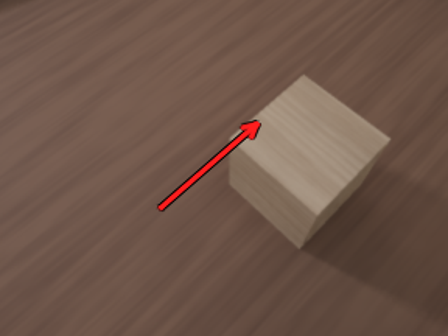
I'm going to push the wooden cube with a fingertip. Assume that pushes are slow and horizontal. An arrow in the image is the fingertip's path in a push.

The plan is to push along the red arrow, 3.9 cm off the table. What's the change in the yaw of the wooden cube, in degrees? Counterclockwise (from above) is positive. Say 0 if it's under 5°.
-32
